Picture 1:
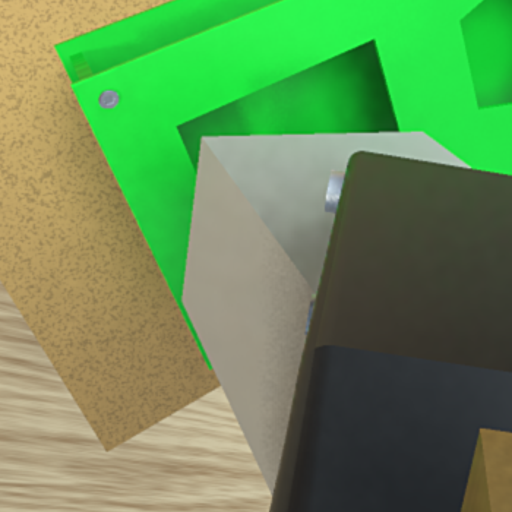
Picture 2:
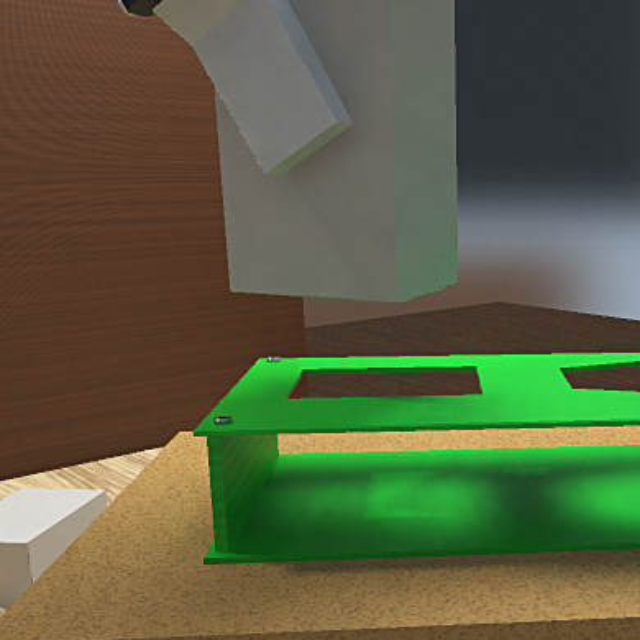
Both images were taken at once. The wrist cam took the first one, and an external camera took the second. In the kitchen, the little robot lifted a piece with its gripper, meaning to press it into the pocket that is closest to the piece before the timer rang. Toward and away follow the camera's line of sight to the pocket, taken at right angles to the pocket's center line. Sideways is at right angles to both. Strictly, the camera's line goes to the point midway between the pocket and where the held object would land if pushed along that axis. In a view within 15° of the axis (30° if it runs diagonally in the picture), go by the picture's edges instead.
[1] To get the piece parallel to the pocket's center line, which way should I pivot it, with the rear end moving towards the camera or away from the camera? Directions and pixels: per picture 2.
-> Away
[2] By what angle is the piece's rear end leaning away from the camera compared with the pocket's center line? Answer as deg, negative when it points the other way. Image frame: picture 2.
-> -2
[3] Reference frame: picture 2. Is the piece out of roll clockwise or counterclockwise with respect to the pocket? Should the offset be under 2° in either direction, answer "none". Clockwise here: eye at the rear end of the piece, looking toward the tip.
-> Clockwise
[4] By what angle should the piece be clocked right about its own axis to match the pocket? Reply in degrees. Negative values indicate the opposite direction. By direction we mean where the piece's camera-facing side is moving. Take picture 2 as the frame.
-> 26
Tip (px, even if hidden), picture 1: (307, 211)
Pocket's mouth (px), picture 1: (303, 146)
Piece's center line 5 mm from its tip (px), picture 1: (317, 222)
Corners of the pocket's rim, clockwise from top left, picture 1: (175, 126), (374, 38), (408, 163), (231, 255)
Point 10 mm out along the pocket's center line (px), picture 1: (319, 162)
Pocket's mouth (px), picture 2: (387, 381)
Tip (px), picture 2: (347, 287)
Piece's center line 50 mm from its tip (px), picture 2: (339, 94)
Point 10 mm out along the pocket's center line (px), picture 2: (386, 345)
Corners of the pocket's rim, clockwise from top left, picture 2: (302, 369), (476, 366), (483, 394), (283, 398)
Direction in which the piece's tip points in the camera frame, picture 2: [-0.01, 0.96, 0.27]
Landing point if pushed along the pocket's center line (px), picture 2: (351, 381)
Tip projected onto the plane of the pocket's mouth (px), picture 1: (266, 163)
